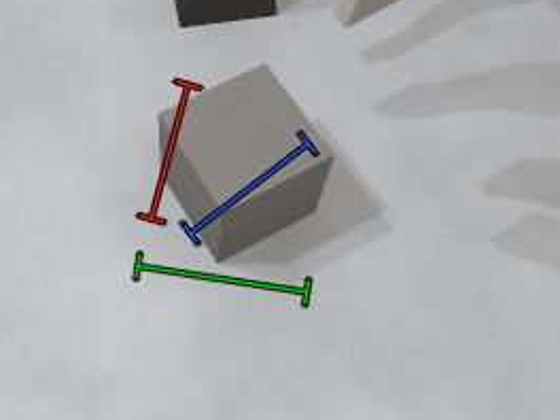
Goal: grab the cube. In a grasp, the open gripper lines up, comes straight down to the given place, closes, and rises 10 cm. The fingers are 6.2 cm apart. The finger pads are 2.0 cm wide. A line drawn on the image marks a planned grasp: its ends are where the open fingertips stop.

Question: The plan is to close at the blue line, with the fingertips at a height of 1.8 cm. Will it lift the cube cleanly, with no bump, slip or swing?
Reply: Yes.
